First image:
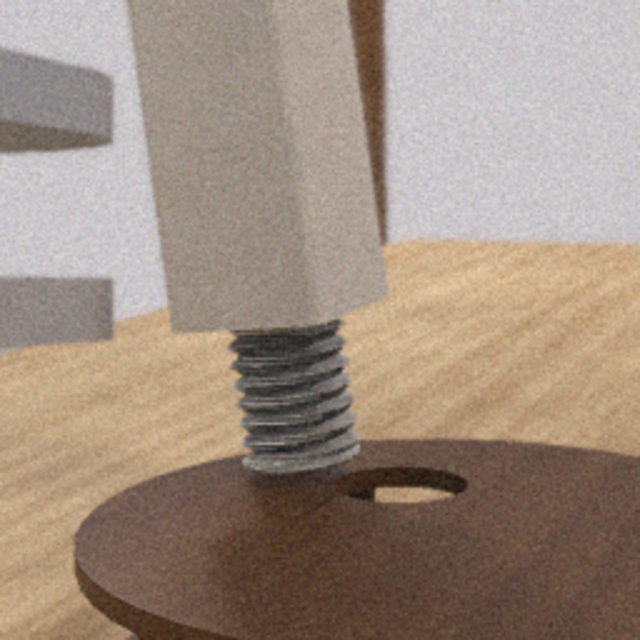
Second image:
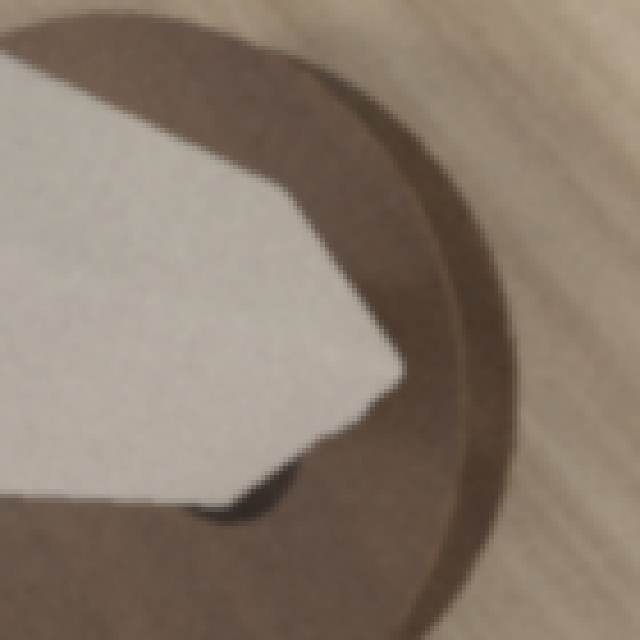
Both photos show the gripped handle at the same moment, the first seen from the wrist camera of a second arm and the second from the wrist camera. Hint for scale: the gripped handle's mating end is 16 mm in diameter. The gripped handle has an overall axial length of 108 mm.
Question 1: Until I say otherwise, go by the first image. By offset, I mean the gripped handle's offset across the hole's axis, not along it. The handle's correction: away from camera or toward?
Toward the camera.
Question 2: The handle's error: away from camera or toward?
Away from the camera.
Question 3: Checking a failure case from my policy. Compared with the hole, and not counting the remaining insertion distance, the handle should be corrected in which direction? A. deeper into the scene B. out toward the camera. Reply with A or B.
B
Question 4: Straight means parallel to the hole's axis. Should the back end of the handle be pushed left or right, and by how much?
Right, 7°
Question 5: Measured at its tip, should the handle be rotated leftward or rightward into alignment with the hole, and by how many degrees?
Leftward, 7°
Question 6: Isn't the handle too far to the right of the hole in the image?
No
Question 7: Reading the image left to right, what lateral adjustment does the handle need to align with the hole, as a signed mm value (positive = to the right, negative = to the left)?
+13 mm
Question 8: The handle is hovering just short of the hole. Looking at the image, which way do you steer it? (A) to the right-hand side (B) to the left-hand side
A
